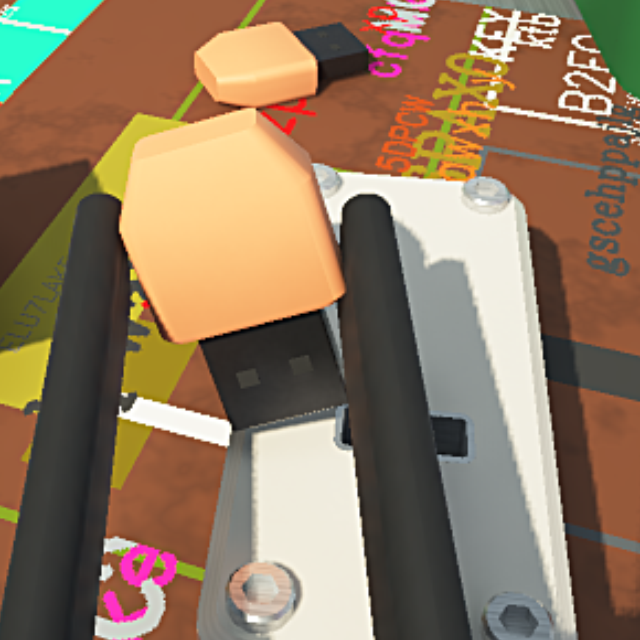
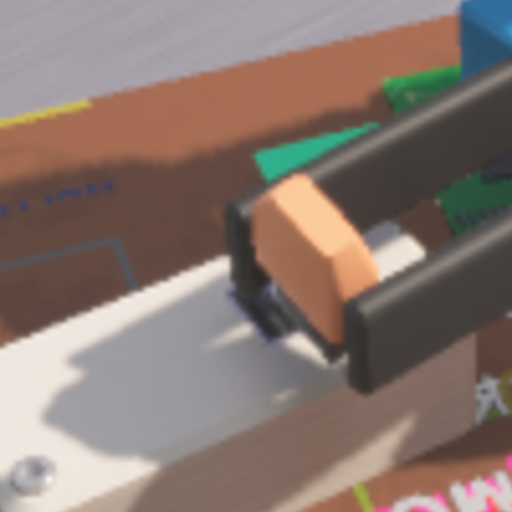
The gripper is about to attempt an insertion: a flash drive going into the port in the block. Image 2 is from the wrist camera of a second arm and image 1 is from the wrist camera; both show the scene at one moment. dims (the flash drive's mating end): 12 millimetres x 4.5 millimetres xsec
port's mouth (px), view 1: (404, 431)
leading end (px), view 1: (291, 405)
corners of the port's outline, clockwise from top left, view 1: (343, 406), (466, 419), (468, 458), (340, 444)
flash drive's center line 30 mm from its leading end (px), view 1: (196, 138)
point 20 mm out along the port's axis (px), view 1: (420, 279)
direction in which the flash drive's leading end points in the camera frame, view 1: [0.30, 0.90, 0.32]
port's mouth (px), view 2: (264, 310)
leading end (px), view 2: (316, 326)
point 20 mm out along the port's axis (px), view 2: (253, 201)
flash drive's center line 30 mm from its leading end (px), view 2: (314, 217)
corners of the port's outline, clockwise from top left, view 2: (227, 292), (259, 279), (301, 329), (269, 343)
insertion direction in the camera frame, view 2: [0.04, 0.75, 0.65]
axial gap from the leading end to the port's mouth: 4.6 mm
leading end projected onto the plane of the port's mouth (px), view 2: (318, 351)
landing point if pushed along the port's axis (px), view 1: (290, 438)

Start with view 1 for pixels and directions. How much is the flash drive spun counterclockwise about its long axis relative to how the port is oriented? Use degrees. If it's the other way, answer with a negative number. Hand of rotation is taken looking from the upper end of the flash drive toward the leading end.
+8

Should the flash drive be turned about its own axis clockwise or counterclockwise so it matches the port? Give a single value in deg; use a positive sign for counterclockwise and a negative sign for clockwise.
-8

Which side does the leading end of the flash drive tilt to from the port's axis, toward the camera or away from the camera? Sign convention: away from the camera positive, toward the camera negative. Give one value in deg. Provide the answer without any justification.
-8

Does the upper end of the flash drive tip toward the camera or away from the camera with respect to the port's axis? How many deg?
away, 8°

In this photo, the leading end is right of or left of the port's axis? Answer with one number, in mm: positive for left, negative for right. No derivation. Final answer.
+11.4

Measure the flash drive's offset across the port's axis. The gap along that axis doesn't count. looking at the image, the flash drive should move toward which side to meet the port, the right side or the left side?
the right side

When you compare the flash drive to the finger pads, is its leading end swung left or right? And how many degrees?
right, 18°

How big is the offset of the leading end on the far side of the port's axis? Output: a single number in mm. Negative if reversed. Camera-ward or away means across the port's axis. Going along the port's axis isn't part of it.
-2.4

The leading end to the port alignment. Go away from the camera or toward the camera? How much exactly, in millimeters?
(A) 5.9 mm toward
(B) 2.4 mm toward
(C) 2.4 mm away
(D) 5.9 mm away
C

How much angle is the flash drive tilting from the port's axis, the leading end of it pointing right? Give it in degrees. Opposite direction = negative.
+19
